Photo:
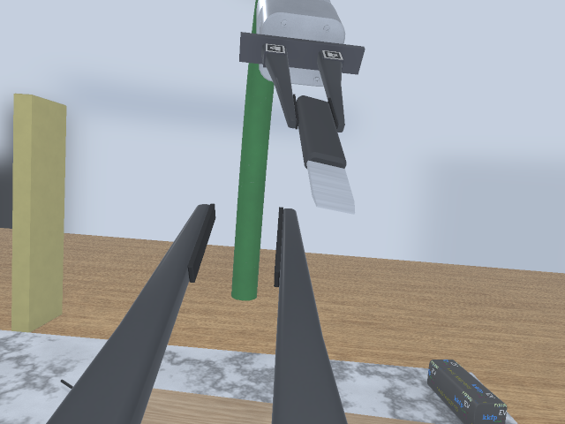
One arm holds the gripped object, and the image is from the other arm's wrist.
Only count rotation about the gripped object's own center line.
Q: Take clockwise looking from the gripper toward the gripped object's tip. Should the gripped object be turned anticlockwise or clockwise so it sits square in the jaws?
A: Clockwise
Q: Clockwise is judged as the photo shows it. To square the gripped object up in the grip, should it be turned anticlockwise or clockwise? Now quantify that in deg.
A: 9.6° anticlockwise
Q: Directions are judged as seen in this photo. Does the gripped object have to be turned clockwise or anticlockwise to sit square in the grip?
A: Anticlockwise
